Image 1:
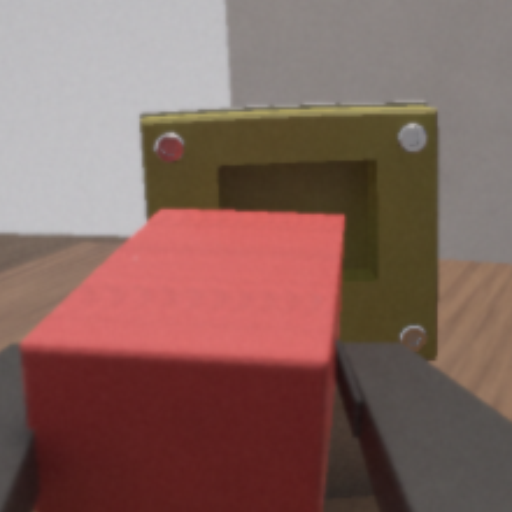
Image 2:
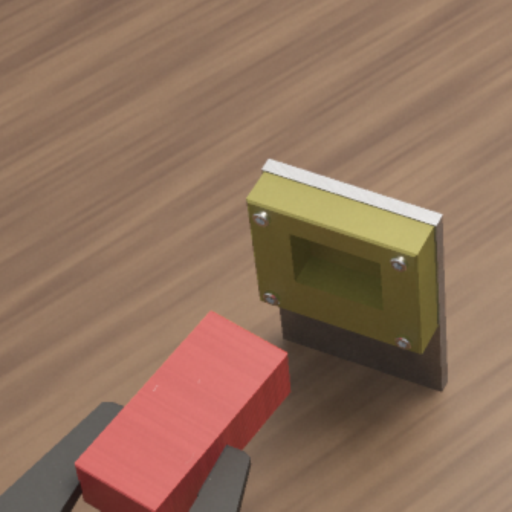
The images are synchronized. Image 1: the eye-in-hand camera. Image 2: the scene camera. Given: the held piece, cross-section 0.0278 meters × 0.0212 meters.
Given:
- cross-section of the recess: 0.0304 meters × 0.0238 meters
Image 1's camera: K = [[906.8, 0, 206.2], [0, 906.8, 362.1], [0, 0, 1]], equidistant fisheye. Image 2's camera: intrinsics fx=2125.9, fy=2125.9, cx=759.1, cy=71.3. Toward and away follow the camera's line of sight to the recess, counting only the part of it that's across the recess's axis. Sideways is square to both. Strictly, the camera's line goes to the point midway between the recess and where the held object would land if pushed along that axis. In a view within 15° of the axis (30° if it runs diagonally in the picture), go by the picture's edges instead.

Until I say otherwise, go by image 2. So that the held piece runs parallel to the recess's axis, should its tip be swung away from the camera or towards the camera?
Away
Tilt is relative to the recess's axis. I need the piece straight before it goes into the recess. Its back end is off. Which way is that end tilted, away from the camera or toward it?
Away from the camera.
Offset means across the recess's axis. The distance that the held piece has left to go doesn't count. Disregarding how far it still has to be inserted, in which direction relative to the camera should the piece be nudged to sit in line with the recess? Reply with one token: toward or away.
toward
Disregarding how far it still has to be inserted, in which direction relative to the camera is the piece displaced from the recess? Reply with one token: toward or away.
away
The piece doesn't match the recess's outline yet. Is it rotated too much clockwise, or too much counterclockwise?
It's rotated too much clockwise.
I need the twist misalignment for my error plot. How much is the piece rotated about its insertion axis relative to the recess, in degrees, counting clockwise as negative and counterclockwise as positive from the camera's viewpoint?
-3°
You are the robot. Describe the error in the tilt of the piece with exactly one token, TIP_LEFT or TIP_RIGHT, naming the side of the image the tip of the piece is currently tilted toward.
TIP_RIGHT
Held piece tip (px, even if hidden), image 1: (251, 278)
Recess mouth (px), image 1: (299, 224)
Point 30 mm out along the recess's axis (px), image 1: (317, 256)
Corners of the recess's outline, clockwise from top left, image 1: (217, 166), (376, 159), (378, 280), (223, 288)
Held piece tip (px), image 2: (251, 350)
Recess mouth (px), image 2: (336, 272)
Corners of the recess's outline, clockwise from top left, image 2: (289, 233), (380, 263), (383, 311), (294, 281)
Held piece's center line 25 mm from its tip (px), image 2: (199, 411)
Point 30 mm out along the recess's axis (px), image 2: (291, 345)
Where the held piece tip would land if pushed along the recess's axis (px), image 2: (305, 266)
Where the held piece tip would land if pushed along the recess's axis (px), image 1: (243, 236)
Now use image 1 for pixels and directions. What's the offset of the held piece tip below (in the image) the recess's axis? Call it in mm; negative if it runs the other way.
+3
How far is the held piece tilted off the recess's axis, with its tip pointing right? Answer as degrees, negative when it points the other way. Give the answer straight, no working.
+9
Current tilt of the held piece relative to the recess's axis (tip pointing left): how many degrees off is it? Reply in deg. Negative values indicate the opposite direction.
-9
